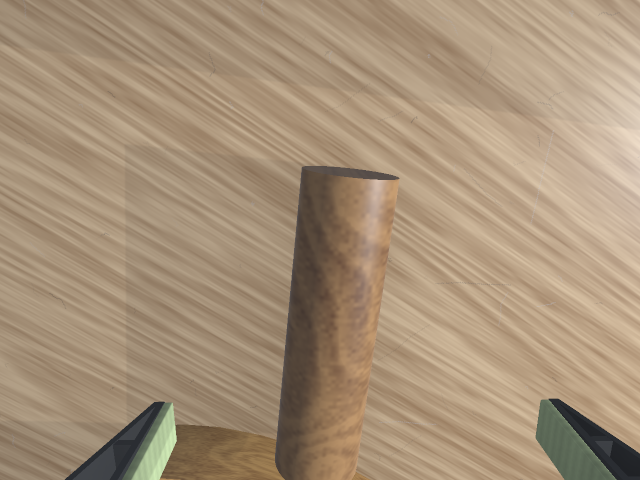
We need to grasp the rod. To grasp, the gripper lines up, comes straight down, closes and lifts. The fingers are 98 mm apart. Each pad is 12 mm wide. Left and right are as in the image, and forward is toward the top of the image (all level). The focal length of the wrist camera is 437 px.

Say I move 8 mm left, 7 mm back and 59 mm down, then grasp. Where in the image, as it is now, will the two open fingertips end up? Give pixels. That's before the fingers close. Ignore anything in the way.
(202, 341) and (444, 340)

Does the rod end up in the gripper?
No.

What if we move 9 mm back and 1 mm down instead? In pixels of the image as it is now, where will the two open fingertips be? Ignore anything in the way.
(179, 446) and (531, 444)

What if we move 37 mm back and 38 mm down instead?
(215, 440) and (475, 437)

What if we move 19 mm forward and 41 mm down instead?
(207, 299) and (487, 297)

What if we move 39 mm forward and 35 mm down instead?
(199, 246) and (499, 244)
